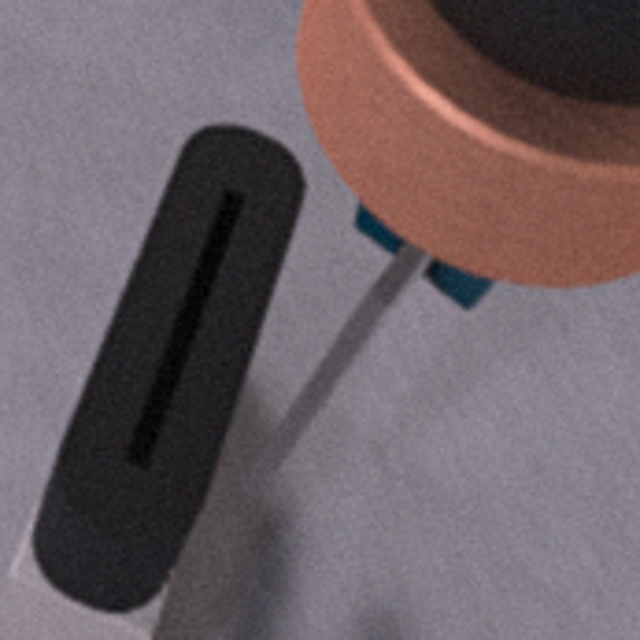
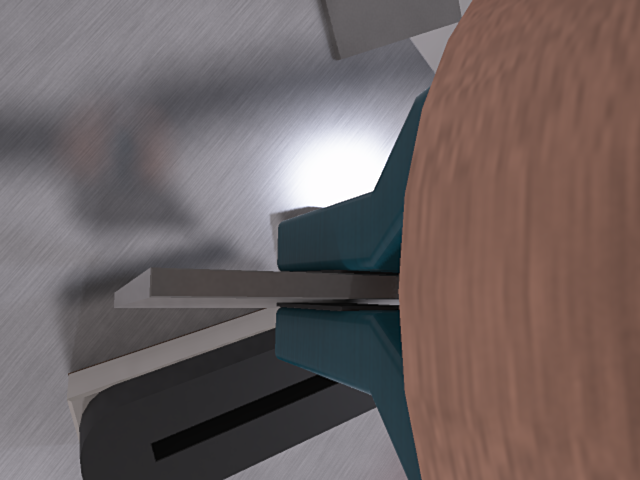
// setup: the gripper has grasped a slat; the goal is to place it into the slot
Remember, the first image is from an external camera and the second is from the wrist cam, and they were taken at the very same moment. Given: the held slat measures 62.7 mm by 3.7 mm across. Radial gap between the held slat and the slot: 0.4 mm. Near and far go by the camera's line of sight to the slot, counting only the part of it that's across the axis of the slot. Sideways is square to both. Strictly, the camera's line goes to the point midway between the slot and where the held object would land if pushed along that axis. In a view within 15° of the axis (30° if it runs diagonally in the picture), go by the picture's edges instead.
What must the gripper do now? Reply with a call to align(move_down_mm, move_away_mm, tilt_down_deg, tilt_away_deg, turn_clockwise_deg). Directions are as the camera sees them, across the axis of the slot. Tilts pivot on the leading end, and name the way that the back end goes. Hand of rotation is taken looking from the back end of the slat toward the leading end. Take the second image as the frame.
align(22.4, 19.2, 3, 1, -18)

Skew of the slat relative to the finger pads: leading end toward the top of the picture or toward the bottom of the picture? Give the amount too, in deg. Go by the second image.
3 degrees down

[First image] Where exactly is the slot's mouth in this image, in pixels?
[190, 317]

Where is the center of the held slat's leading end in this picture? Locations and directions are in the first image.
[335, 373]

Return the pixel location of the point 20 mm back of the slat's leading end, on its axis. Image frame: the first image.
[369, 323]

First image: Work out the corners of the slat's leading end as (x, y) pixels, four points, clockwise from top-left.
[406, 261], [421, 272], [253, 501], [237, 487]

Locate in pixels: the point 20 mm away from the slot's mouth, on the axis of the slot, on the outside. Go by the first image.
[212, 262]

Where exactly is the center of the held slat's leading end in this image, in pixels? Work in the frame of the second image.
[238, 300]

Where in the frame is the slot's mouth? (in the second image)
[270, 403]

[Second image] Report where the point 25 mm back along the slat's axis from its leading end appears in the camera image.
[269, 297]

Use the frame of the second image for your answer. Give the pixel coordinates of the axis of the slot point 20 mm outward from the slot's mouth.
[298, 420]

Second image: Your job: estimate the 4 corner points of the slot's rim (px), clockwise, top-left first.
[151, 443], [364, 355], [368, 369], [156, 461]

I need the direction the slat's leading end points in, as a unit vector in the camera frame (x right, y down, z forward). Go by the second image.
[-0.42, 0.13, 0.90]

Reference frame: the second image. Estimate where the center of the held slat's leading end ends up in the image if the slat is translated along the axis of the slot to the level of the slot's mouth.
[238, 300]

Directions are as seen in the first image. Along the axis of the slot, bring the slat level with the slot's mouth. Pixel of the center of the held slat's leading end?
[334, 374]
